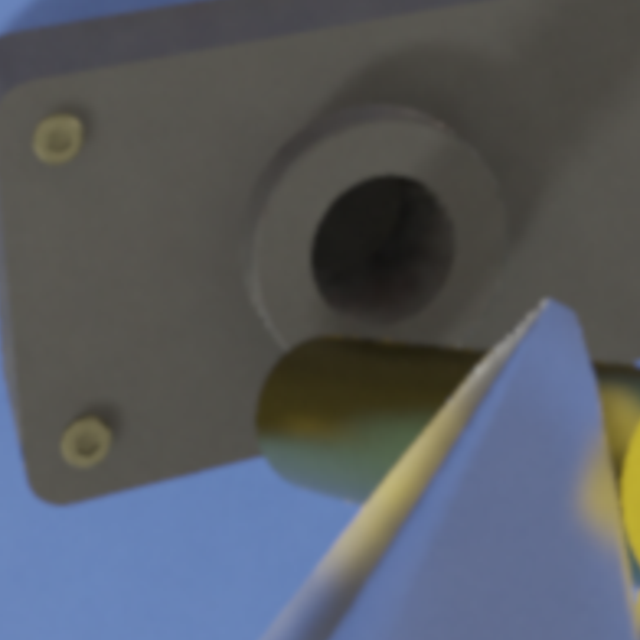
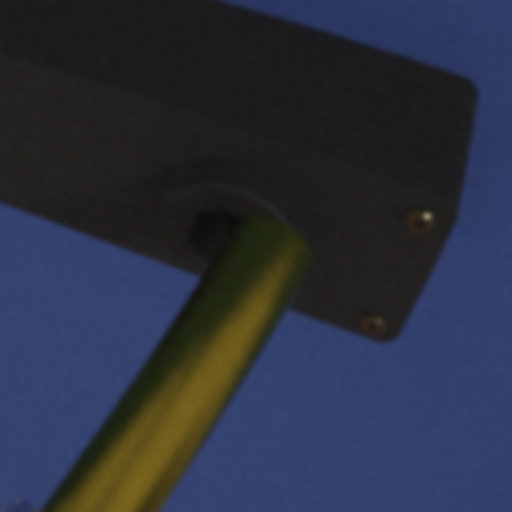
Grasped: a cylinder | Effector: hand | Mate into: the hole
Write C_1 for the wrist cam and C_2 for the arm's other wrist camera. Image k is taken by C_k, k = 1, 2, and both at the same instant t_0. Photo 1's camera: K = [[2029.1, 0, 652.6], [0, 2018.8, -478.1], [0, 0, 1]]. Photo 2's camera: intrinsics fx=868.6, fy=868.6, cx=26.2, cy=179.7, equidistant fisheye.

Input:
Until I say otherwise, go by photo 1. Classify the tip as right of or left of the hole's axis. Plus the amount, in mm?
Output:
left, 6.7 mm
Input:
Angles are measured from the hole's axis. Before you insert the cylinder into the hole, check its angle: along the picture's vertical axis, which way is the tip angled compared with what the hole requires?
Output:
Down
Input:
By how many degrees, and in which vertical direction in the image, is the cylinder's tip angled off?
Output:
12.7° down
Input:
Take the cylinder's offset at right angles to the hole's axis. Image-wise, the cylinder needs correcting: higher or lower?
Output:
Higher
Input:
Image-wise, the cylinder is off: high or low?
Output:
Low
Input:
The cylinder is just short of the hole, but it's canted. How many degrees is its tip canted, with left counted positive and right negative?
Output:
+7.5°
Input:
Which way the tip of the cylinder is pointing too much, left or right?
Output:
It points too much to the left.
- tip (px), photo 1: (325, 412)
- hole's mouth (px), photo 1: (384, 250)
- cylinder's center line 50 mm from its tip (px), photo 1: (575, 460)
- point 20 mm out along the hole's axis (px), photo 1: (441, 308)
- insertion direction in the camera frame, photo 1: [-0.36, 0.09, 0.93]
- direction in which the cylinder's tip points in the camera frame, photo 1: [-0.47, 0.30, 0.83]
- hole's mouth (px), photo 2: (227, 241)
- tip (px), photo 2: (274, 244)
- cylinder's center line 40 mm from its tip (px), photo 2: (123, 478)
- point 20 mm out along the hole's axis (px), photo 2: (181, 337)
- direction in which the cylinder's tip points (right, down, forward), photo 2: [0.58, -0.72, 0.37]
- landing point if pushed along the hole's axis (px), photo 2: (287, 213)
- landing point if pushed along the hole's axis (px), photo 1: (310, 389)
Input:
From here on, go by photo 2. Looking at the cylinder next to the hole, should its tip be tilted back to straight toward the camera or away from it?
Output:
Its tip should be tilted back away from the camera.
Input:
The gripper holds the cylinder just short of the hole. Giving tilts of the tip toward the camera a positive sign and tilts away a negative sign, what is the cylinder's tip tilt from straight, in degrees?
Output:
+12.8°
